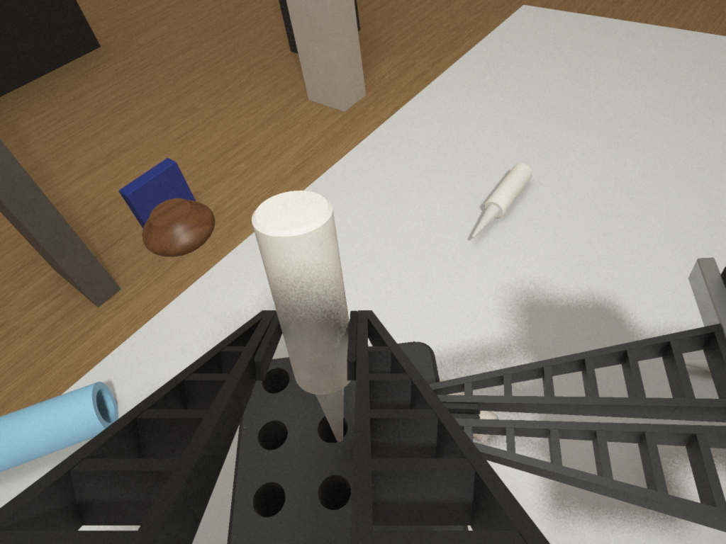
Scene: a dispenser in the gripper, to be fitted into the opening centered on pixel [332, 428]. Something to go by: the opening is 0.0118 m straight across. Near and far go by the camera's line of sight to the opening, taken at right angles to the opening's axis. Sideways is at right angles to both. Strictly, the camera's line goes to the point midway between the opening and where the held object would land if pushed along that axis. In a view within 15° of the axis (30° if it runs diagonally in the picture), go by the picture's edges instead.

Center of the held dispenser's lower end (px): x=339, y=438
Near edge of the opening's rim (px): x=338, y=441
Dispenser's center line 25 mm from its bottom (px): x=330, y=396
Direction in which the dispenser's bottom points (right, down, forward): [0.08, 0.77, 0.63]
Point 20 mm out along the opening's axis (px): x=323, y=405
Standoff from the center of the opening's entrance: 11.4 mm
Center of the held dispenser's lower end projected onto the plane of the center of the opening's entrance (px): x=344, y=450
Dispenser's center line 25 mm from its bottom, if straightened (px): x=327, y=408
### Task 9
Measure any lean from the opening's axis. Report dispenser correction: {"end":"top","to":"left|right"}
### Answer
{"end":"top","to":"left"}
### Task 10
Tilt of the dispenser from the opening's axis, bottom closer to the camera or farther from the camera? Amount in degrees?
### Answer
8° closer
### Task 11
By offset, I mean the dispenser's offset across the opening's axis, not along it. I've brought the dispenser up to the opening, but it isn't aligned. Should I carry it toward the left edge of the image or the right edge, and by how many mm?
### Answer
The left edge, 0.9 mm
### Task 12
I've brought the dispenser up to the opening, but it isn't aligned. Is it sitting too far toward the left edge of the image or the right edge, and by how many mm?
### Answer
The right edge, 0.9 mm
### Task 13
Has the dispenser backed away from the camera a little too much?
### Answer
No
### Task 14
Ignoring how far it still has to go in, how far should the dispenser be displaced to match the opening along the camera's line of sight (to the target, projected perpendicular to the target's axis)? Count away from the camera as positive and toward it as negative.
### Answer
+10.2 mm
